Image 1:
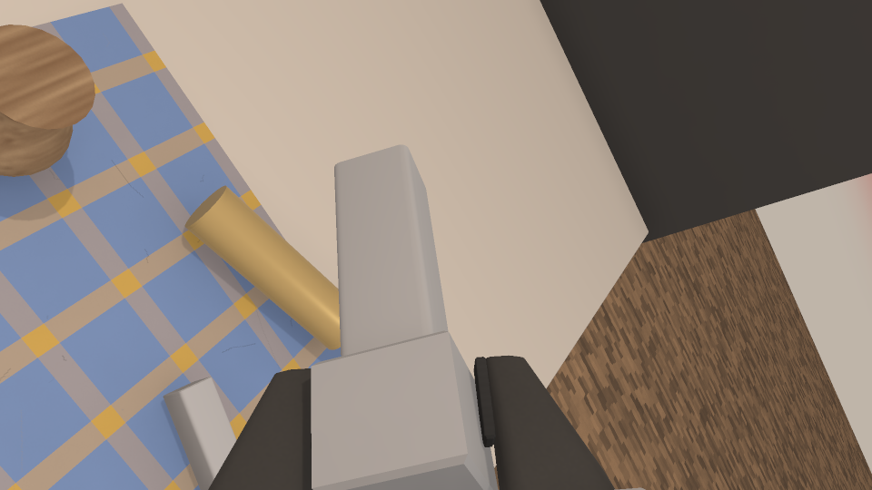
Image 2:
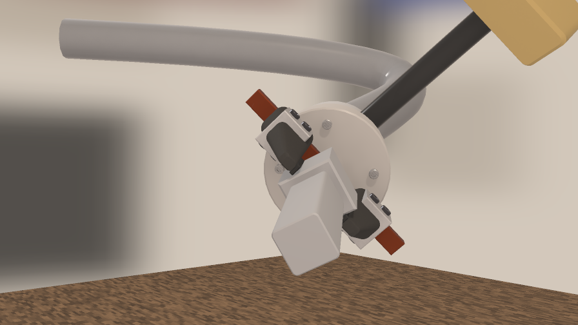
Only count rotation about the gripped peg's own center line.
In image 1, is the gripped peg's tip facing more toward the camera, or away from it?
away
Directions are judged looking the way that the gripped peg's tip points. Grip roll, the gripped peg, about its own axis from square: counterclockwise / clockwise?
counterclockwise
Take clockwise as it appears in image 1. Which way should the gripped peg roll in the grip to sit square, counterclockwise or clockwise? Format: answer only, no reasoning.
clockwise
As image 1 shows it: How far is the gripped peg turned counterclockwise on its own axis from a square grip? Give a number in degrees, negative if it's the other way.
16
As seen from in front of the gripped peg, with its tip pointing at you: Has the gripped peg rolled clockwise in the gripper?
yes
